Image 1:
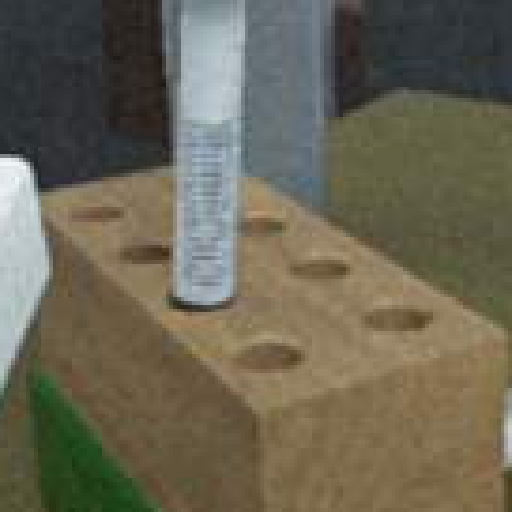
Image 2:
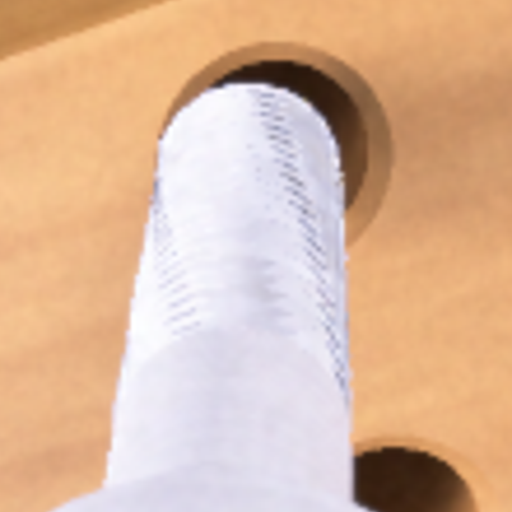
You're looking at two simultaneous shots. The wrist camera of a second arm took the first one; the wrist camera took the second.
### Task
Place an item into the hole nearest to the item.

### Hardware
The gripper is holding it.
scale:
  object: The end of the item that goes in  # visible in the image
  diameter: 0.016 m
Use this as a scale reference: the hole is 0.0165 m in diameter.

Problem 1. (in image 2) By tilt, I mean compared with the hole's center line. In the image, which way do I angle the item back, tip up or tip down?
Tip down
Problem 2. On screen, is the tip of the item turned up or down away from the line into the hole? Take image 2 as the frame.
up
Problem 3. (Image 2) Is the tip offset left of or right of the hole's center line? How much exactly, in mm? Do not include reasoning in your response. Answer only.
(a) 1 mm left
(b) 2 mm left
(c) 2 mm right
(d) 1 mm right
b
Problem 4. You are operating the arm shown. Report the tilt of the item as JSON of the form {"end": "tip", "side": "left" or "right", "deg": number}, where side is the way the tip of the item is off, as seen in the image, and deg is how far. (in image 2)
{"end": "tip", "side": "right", "deg": 2}
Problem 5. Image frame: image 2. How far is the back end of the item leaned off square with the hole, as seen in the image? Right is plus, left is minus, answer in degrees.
-2°
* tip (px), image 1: (203, 292)
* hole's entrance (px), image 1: (201, 296)
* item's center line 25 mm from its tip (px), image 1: (206, 205)
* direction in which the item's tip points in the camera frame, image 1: [-0.05, 0.93, 0.36]
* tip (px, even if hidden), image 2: (248, 170)
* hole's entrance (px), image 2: (274, 161)
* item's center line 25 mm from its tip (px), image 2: (241, 283)
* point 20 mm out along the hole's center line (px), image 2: (281, 227)
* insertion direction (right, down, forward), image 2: [0.06, -0.46, 0.89]
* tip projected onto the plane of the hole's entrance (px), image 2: (248, 163)
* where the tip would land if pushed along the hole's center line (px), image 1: (203, 299)
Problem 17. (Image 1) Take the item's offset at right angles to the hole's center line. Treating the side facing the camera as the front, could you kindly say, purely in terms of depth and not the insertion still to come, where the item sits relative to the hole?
In front of it
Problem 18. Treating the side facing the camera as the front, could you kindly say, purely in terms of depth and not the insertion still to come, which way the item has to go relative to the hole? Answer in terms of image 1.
Toward the back
